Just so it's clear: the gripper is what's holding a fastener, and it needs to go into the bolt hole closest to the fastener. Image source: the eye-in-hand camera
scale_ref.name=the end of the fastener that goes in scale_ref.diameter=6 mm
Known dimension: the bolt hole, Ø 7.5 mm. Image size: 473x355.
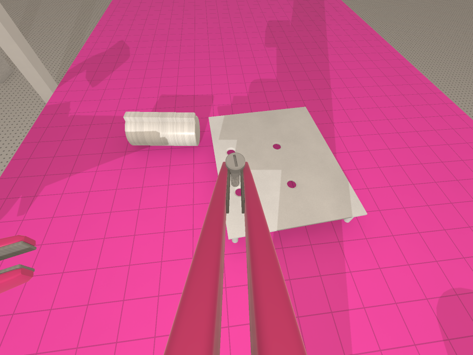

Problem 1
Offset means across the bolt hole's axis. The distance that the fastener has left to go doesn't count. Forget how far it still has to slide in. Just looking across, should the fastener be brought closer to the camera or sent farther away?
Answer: farther away

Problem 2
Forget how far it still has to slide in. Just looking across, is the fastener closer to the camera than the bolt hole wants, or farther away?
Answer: closer

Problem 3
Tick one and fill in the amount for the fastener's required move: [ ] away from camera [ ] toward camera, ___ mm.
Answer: Away from camera, 5.6 mm

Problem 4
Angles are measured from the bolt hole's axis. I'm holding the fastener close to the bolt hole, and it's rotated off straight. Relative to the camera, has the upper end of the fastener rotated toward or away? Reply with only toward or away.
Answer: toward

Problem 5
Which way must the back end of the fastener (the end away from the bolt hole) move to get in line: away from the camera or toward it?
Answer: Away from the camera

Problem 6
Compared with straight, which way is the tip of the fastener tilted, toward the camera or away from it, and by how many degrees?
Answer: Away from the camera, 11.4°

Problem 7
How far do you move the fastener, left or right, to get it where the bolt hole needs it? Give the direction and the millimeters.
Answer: 3.6 mm right

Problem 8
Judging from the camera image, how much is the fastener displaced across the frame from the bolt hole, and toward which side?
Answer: 3.6 mm toward the left
